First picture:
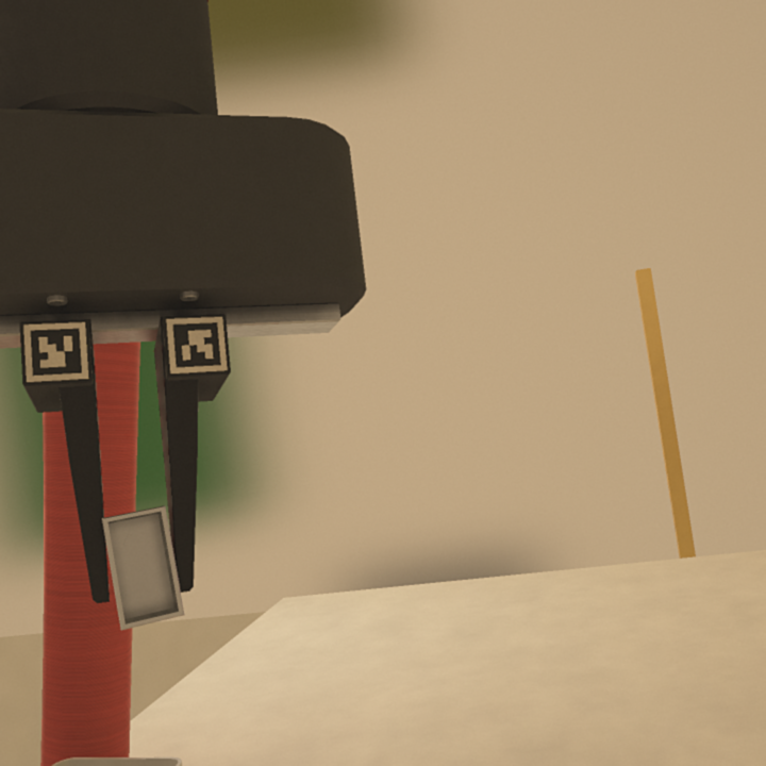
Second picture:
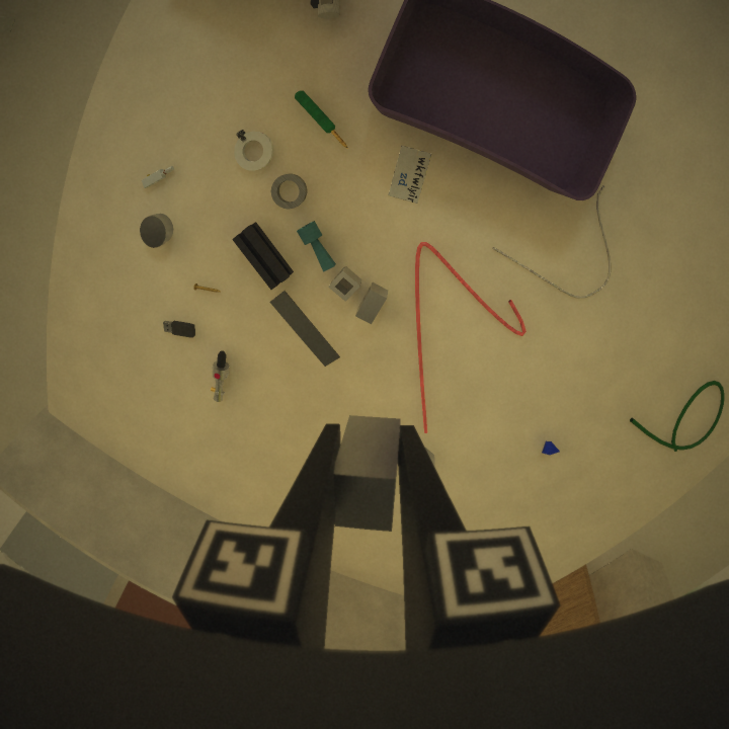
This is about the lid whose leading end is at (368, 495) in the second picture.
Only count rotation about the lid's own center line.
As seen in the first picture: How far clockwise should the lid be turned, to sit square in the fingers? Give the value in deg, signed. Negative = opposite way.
5.7
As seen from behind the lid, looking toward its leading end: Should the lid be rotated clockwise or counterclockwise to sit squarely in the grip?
Counterclockwise
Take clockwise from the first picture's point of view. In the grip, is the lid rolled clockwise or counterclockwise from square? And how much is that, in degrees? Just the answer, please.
5.7 degrees counterclockwise
